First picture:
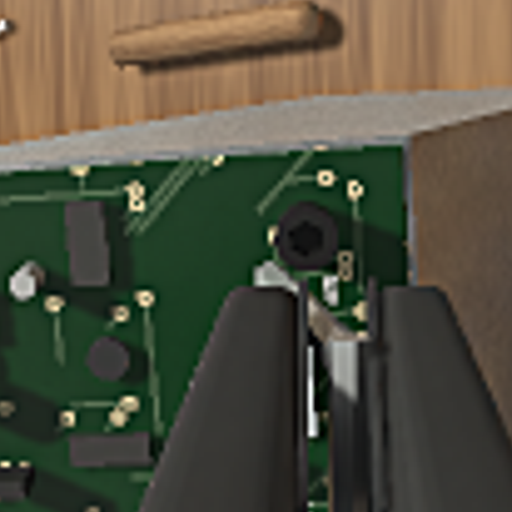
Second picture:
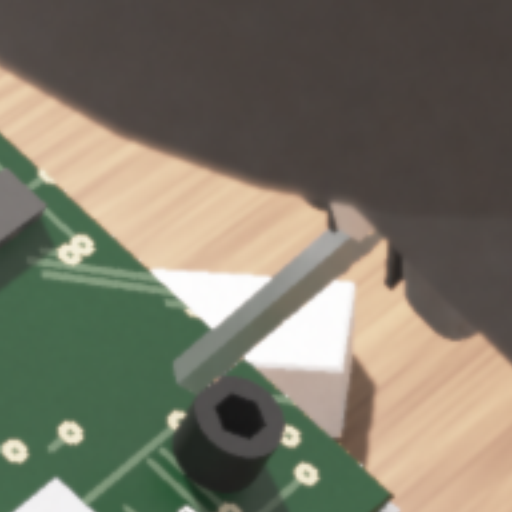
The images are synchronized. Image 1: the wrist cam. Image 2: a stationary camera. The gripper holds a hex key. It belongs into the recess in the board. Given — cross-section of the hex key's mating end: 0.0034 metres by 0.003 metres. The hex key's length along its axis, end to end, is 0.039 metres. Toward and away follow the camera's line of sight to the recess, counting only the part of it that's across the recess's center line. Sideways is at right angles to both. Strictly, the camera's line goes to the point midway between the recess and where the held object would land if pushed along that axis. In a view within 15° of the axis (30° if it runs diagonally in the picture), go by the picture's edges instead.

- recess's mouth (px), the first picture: x=306, y=239
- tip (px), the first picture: x=270, y=275
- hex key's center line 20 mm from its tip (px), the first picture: x=305, y=313
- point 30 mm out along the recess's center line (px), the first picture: x=303, y=298
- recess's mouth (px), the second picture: x=240, y=416
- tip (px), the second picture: x=190, y=374
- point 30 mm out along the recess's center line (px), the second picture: x=398, y=174
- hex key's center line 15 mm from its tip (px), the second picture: x=295, y=286
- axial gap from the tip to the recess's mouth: 3.4 mm
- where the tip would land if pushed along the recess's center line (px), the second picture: x=175, y=400
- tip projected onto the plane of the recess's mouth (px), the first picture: x=271, y=269

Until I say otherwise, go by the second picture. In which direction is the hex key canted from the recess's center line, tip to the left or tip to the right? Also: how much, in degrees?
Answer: left, 11°

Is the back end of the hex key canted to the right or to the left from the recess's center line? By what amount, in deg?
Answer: right, 11°

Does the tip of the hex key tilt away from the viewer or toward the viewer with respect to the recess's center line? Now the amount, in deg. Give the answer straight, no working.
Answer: away, 2°

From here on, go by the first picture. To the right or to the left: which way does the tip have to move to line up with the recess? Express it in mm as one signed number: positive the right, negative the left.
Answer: 3.9

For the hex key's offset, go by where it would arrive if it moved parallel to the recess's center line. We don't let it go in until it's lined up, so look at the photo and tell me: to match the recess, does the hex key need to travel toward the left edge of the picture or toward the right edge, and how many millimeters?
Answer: Toward the right edge, 3.9 mm

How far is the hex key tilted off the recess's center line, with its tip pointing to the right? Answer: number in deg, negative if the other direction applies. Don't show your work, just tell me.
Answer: -11

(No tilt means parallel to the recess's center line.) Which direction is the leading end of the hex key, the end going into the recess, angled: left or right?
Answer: left
